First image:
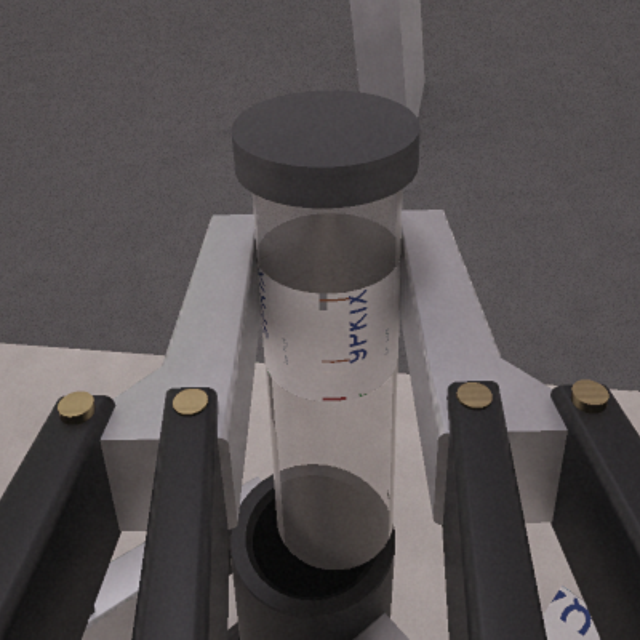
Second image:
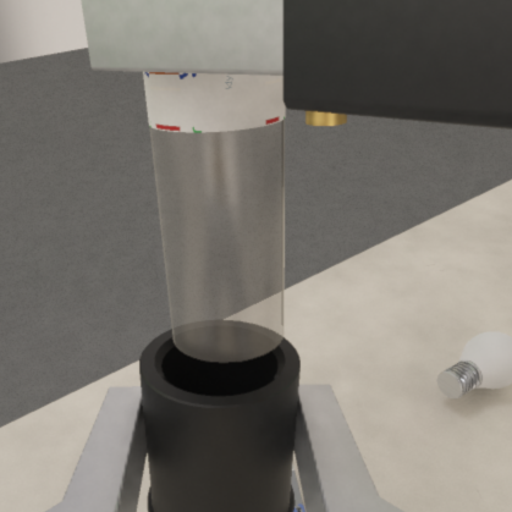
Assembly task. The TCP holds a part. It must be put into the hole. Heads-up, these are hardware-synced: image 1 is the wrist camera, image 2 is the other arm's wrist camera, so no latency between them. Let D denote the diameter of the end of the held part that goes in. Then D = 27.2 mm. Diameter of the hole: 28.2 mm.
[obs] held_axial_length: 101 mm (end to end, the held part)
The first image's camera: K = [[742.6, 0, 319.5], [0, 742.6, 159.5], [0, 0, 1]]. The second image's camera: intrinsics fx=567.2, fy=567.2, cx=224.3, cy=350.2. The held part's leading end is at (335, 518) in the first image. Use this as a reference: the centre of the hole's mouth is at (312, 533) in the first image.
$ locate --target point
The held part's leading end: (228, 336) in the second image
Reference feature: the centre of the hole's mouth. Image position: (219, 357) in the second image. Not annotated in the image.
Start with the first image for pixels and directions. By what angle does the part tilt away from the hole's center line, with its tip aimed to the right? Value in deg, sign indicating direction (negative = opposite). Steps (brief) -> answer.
Tip at (335, 518)
50 mm back along its center line: (331, 351)
If it were straight, that would be at (335, 360)
The difference has a component of 4.3 px to the left
At about 4.94 px/mm, that's 4.3 / 4.94 = 0.9 mm
Its tail end leans asin(0.9 / 50) = 1° that way, so its tip points to the right
Final answer: +1

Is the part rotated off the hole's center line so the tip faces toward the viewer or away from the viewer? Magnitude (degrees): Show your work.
If it were straight, the part would be seen about 35° from end-on
It's seen about 38° from end-on
Its tail end leans 38 - 35 = 3° away from the viewer, so its tip points toward the viewer
Final answer: toward, 3°

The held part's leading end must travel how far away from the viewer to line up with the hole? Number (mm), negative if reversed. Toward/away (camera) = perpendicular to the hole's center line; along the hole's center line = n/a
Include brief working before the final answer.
The first image: tip at (335, 518), hole at (312, 533)
The second image: tip at (228, 336), hole at (219, 357)
Let g be the gap along the axis, d the offset away from the first image's camera, and s the offset to the right in the first image
s ≈ 5.3 mm
In the first image it looks 2.9 mm out along the axis: 0.56 g + 0.83 d - 0.02 s = 2.9
In the second image it looks 5.2 mm out along the axis: 0.84 g + 0.35 d + 0.41 s = 5.2
Solving: g = 2.9 mm, d = 1.7 mm
Final answer: -1.7

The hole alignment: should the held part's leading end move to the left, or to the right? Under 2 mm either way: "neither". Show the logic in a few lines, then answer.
Tip at (335, 518), hole at (312, 533)
Gap along the axis ≈ 2.9 mm
Pushed straight in, it lands at (335, 526)
Its miss has a component of 22.7 px to the right
Scale that way ≈ 4.26 px/mm
Offset = 22.7 / 4.26 = 5.3 mm
Final answer: left
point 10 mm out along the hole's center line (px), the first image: (311, 505)
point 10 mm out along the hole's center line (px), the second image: (219, 321)
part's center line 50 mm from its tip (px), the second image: (216, 118)
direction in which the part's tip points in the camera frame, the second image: [0.05, 0.86, 0.51]
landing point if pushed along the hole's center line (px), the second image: (228, 346)

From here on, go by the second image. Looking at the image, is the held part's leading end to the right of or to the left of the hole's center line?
right
